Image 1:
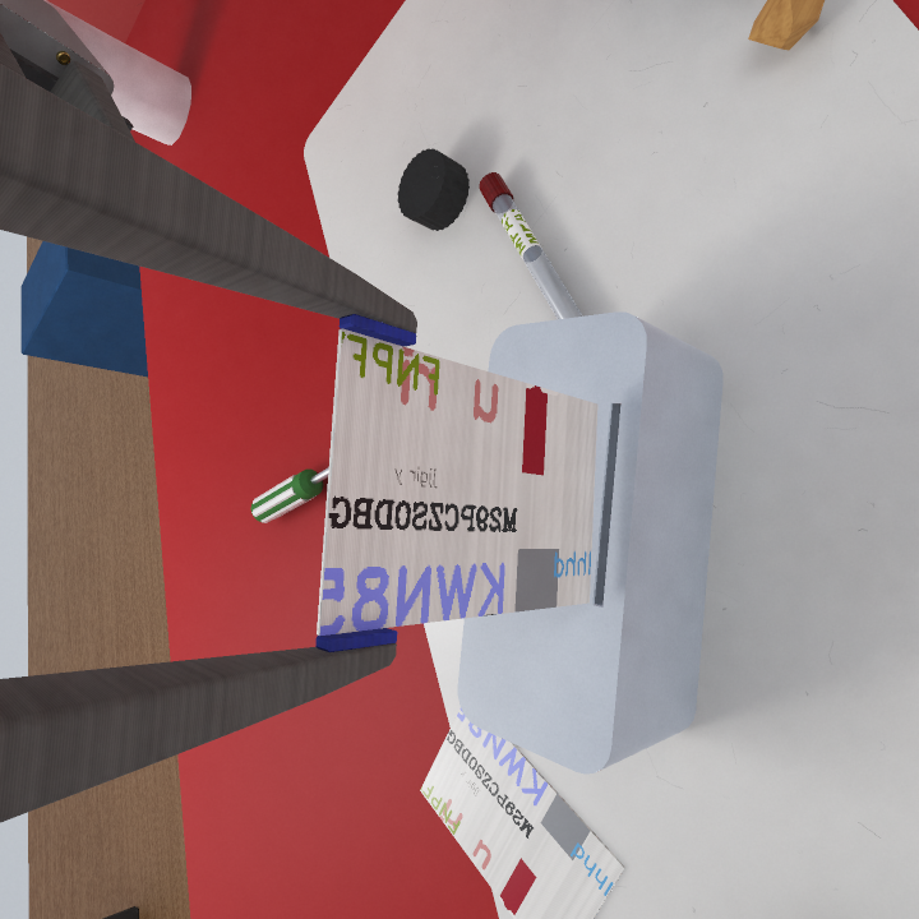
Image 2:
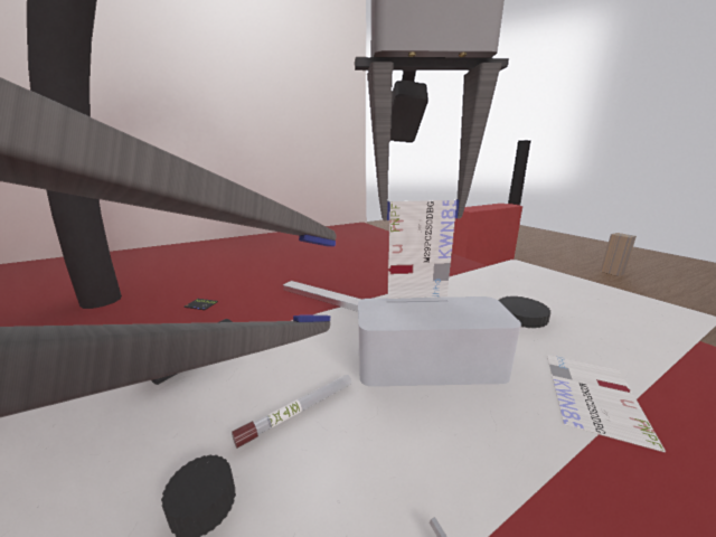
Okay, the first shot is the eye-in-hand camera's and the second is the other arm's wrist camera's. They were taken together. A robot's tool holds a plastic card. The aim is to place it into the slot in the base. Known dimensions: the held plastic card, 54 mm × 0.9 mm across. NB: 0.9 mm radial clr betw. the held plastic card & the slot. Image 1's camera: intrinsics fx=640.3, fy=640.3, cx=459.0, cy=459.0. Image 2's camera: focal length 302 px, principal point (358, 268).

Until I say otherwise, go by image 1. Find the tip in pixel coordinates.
(592, 502)

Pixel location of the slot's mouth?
(607, 503)

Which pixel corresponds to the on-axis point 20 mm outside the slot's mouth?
(565, 499)

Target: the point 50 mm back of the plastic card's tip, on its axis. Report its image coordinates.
(468, 491)

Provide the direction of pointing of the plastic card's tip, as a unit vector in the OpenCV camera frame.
[0.69, 0.10, 0.72]

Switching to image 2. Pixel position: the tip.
(417, 297)

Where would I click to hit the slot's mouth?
(416, 301)

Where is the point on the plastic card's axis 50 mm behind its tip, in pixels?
(420, 243)

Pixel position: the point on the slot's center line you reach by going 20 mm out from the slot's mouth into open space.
(418, 281)

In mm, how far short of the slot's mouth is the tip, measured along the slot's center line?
4.6 mm

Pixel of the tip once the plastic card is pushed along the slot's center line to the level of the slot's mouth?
(417, 302)

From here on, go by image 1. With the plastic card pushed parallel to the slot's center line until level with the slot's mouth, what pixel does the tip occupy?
(601, 503)

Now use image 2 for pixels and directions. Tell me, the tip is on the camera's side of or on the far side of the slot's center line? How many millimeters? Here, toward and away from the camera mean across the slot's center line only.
camera's side, 1.6 mm

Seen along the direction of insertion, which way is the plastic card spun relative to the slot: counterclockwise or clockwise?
It's spun counterclockwise.

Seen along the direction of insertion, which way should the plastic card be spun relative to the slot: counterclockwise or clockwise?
It should be spun clockwise.

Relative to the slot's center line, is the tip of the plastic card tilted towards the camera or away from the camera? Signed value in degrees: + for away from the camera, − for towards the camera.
0
